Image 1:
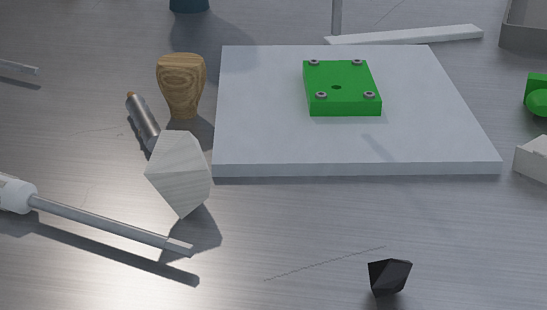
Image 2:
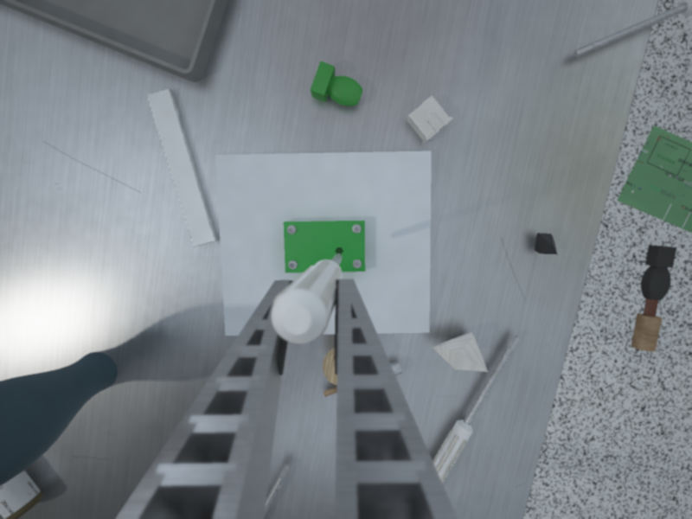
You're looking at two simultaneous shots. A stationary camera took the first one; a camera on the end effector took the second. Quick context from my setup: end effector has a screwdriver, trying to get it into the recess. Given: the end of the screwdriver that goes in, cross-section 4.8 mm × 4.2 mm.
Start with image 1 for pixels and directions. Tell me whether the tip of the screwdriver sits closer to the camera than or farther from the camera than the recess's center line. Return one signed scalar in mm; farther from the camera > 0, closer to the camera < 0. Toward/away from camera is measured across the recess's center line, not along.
-0.3
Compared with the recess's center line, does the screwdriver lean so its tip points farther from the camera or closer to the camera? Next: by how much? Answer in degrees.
3° closer
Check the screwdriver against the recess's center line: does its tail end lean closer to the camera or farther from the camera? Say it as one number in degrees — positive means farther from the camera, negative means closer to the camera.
3
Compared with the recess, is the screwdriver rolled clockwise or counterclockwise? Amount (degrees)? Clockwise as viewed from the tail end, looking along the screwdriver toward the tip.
Unclear from this view: somewhere between 10° counterclockwise and 42° counterclockwise. I'd look again from closer, or from another side.
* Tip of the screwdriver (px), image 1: [335, 34]
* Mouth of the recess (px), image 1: [336, 87]
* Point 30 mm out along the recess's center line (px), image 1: [339, 29]
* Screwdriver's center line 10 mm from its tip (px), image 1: [336, 14]
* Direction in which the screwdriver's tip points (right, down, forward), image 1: [-0.01, 0.90, 0.45]
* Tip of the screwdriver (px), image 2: [338, 257]
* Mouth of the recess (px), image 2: [339, 250]
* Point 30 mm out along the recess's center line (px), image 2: [338, 254]
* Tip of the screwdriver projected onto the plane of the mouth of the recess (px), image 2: [339, 253]
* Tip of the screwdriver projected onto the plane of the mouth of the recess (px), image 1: [333, 87]
